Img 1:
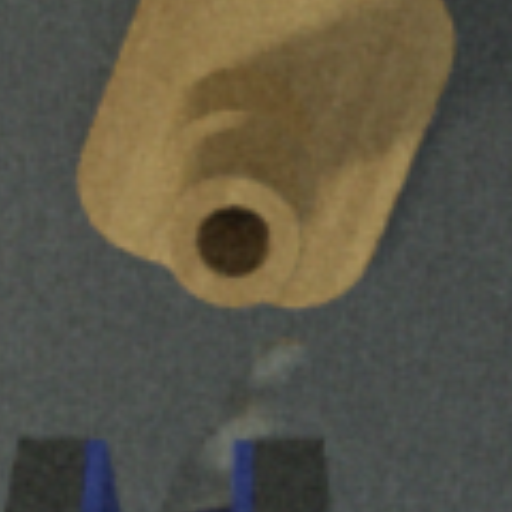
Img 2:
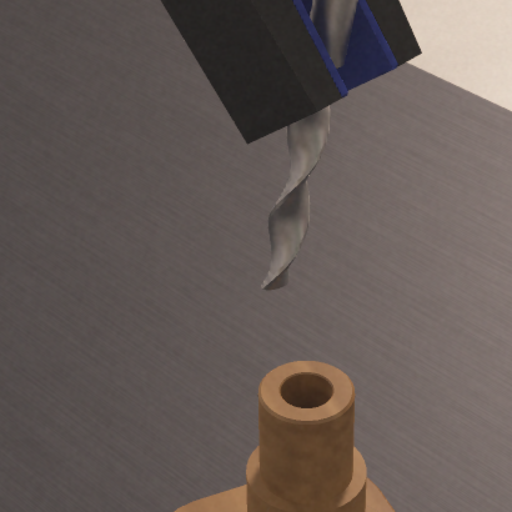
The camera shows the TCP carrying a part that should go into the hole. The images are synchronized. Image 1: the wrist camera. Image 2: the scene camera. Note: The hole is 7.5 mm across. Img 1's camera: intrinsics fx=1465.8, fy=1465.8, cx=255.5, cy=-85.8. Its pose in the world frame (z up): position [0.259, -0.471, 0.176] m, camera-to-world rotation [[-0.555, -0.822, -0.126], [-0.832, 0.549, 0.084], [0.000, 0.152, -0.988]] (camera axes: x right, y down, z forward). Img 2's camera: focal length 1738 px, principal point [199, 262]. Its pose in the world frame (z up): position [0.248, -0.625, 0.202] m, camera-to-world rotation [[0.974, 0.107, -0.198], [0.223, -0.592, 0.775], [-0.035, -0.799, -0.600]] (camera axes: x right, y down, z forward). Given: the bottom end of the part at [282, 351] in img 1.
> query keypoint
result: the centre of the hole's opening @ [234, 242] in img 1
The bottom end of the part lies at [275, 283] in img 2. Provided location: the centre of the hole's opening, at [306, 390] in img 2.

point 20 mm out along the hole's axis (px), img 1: [230, 328]
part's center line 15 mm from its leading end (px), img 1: [242, 428]
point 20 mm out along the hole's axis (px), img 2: [306, 279]
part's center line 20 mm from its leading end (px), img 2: [303, 152]
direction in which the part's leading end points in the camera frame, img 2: [-0.16, 0.85, 0.49]
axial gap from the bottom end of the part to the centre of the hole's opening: 20.9 mm
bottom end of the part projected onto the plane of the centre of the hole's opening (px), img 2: [276, 399]
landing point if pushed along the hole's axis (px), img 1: [278, 257]
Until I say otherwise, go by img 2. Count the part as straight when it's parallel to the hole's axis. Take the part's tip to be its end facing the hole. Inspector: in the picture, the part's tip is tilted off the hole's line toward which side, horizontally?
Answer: Left
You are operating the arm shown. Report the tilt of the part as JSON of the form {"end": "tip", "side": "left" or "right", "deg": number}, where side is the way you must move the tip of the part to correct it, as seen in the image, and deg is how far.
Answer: {"end": "tip", "side": "right", "deg": 11}
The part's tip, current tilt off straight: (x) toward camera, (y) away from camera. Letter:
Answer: x
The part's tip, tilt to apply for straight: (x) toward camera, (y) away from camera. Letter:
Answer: y
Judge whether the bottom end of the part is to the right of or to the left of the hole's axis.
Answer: left
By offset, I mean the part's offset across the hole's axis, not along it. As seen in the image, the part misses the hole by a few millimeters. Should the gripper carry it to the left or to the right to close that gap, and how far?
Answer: To the right, 4.2 mm
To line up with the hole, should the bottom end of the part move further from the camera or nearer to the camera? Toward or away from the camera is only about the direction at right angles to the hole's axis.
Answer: further
